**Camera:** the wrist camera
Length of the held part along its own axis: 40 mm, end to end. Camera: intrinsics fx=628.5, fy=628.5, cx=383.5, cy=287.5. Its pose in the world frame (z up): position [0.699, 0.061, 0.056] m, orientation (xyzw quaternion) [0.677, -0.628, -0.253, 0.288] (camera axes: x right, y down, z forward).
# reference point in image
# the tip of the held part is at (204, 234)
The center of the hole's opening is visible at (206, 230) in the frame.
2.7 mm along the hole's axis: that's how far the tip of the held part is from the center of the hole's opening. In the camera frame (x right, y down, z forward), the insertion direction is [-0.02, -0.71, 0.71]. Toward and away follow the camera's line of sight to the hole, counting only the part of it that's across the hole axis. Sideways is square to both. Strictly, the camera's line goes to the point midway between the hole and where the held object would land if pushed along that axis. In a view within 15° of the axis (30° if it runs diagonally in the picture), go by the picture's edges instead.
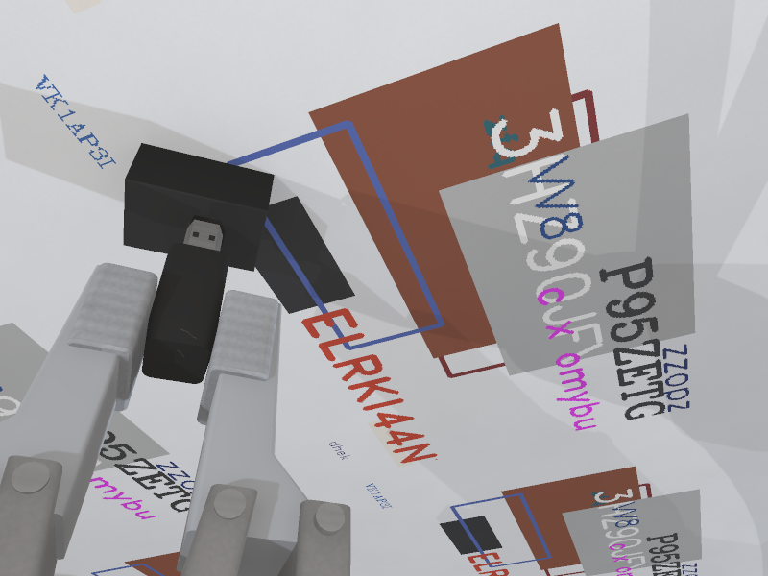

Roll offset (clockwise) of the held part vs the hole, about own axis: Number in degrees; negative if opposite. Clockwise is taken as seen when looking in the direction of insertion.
1.7
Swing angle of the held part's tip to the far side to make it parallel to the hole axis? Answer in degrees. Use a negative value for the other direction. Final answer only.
-5.1
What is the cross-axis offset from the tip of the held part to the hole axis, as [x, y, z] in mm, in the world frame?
[-1.2, 0.3, 0.0]
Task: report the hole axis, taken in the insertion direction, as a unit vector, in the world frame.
[0.00, 0.00, -1.00]
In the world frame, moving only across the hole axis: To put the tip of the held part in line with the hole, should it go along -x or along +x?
-x
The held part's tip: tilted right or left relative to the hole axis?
left
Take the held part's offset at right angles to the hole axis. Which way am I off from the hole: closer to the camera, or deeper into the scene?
Closer to the camera.
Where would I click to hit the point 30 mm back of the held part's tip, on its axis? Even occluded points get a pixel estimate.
(184, 324)
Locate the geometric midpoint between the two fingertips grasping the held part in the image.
(187, 312)
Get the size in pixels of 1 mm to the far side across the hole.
3.2
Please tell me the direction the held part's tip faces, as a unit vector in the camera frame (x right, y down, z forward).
[-0.08, -0.65, 0.75]
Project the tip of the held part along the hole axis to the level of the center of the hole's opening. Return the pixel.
(206, 226)
